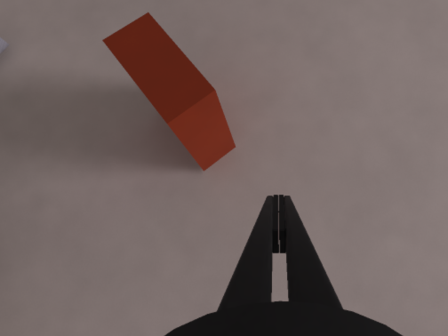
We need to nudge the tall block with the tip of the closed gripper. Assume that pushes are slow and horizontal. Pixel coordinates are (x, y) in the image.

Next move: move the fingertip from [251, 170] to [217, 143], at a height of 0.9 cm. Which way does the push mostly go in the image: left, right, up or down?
left

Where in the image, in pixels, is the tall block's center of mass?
[179, 102]

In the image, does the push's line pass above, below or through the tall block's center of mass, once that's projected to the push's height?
Through it

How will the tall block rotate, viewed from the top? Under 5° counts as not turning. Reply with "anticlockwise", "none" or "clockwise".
none
